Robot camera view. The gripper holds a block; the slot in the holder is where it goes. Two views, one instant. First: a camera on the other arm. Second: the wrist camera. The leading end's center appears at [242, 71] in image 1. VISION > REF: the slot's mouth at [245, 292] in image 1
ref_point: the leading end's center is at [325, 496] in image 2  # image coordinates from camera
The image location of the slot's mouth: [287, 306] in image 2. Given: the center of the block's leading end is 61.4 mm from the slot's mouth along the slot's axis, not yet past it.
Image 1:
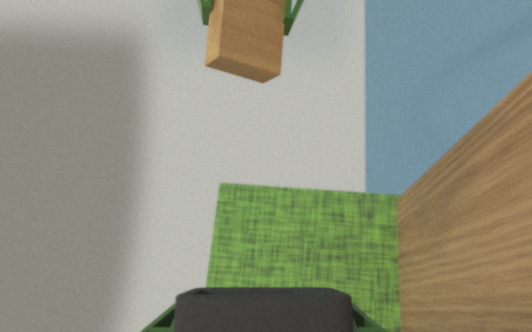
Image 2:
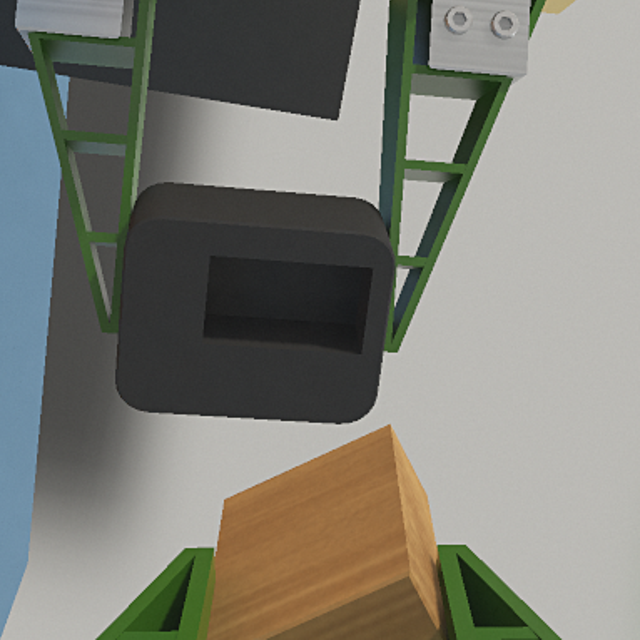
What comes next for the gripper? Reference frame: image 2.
Tilt the block's back end 3 degrees right and 6 degrees farther from the camera, pivoting on its leading end. Roll it 32 degrees clockwise, as seen from its back end. Shift the block 2.4 mm left and 6.4 mm farther from the camera. Then slide it straight in.
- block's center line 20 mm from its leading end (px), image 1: [248, 7]
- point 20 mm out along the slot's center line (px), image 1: [246, 217]
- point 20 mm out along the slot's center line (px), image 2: [292, 366]
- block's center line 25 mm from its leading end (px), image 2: [327, 637]
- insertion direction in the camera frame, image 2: [-0.07, -0.30, 0.95]
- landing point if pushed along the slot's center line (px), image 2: [298, 268]
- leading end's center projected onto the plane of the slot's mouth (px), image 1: [239, 294]
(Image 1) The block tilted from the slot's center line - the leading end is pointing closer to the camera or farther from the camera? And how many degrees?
farther, 6 degrees
